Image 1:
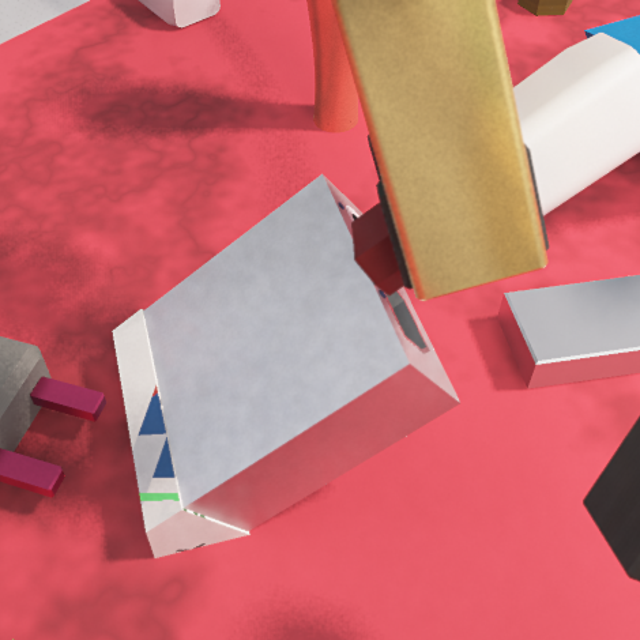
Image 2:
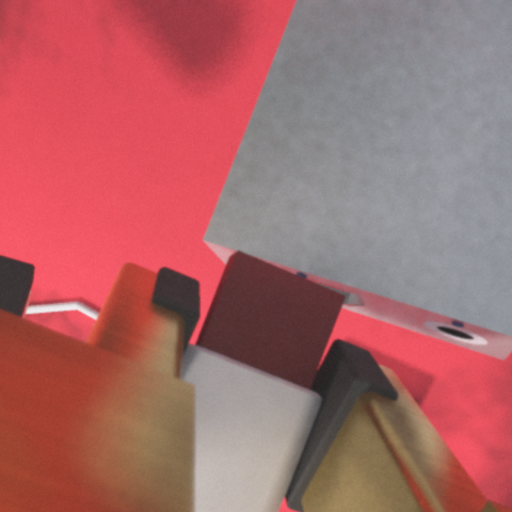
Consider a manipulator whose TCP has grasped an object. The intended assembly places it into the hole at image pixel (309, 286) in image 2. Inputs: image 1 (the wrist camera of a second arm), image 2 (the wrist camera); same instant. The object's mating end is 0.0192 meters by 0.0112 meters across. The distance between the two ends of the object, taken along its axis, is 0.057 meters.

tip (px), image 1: x=369, y=261
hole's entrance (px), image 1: x=401, y=312
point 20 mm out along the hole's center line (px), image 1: x=482, y=258
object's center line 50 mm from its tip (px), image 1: x=601, y=98
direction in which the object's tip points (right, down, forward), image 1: [-0.77, 0.54, 0.34]
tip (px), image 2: x=283, y=276
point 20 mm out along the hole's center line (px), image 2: x=272, y=382
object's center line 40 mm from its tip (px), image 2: x=196, y=499
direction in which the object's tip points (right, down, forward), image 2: [0.36, -0.93, 0.00]
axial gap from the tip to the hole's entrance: 3.5 mm
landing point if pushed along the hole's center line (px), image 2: x=291, y=256
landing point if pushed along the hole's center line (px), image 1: x=354, y=271
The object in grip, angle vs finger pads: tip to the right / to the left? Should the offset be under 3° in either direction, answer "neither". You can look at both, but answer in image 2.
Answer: neither
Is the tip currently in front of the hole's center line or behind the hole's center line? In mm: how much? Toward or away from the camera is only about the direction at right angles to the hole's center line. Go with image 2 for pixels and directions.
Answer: in front, 18.9 mm
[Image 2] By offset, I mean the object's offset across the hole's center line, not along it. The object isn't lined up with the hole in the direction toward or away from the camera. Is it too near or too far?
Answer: Too near
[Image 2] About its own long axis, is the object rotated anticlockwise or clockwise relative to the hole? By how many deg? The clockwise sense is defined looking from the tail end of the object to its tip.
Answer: clockwise, 28°
